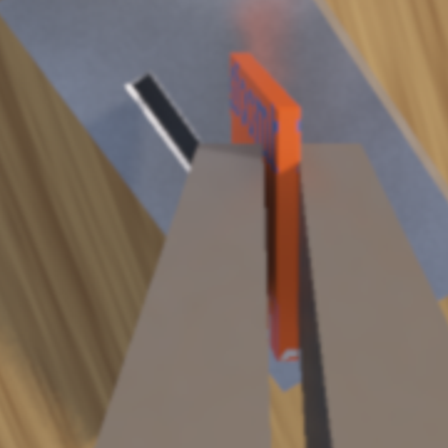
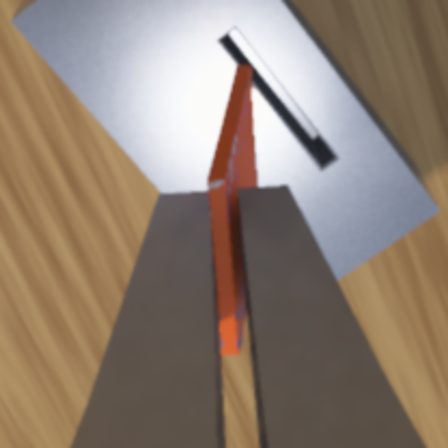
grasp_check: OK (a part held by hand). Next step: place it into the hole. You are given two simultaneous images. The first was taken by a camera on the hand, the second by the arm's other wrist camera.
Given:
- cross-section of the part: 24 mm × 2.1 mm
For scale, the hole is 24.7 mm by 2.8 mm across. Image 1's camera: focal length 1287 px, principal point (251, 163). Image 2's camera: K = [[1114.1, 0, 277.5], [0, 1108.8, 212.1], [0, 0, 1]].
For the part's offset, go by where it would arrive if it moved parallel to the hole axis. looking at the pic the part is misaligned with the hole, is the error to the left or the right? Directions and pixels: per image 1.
to the right
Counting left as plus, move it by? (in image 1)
4.7 mm
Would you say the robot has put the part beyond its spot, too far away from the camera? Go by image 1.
No
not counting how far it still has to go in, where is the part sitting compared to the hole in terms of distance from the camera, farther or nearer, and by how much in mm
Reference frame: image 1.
nearer, 3.8 mm
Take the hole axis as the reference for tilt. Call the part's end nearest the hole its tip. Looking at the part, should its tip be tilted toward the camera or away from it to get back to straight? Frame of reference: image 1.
toward
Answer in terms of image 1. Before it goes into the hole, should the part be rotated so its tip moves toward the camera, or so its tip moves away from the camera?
It should be rotated so its tip moves toward the camera.
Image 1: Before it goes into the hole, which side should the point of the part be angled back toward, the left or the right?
It should be angled back toward the right.
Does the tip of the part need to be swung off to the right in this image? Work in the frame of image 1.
Yes.
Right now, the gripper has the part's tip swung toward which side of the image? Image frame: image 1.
Left
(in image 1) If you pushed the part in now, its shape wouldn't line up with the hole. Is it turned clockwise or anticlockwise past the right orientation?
It's turned clockwise past it.
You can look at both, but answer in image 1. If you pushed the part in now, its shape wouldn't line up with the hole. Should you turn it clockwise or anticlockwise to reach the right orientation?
Turn it anticlockwise.
